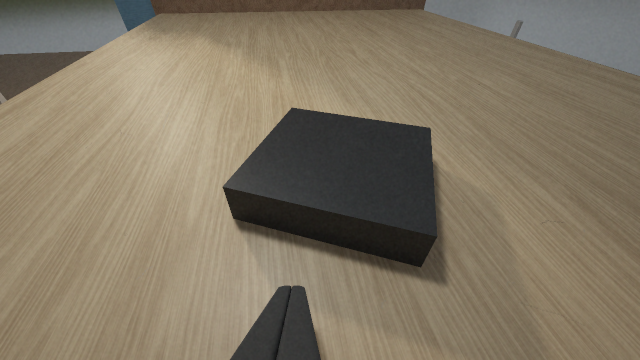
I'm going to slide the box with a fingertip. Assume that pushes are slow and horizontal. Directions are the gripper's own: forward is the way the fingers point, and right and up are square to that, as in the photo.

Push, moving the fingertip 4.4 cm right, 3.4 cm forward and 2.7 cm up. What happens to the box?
It slides, and turns counterclockwise by about 10° (seen from above).
